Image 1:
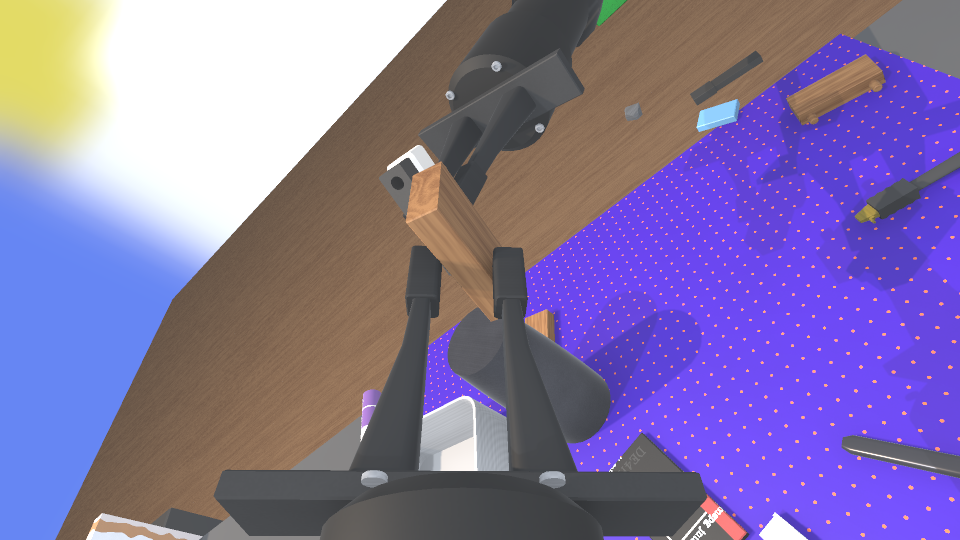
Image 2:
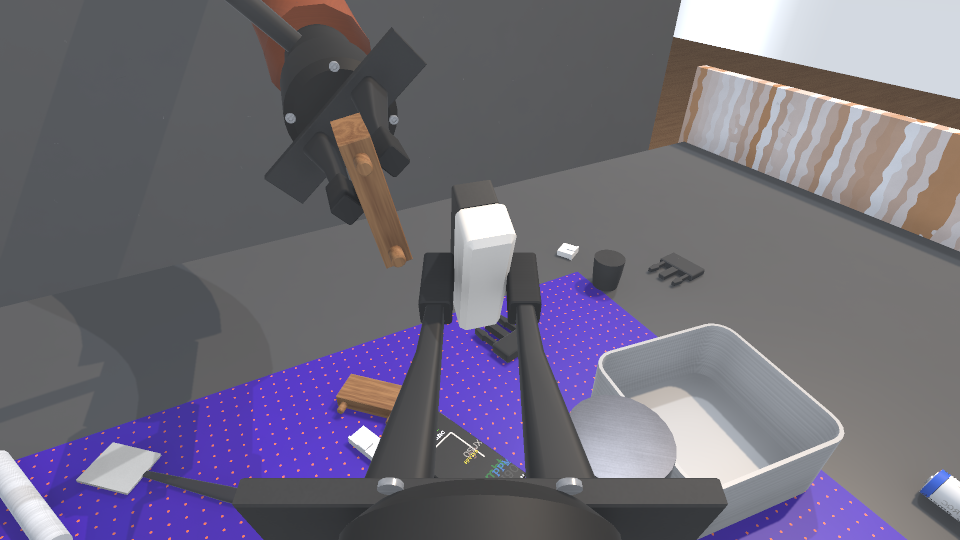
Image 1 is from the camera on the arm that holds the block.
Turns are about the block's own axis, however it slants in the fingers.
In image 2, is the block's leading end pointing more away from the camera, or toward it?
Toward
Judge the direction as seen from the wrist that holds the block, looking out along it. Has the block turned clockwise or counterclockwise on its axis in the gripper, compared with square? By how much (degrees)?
Counterclockwise, 31 degrees
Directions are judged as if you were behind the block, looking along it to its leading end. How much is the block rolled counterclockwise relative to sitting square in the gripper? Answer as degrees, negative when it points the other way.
31
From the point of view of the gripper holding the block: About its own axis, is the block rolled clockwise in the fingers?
No
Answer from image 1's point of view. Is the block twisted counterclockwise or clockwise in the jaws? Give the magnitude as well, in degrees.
Counterclockwise, 31 degrees
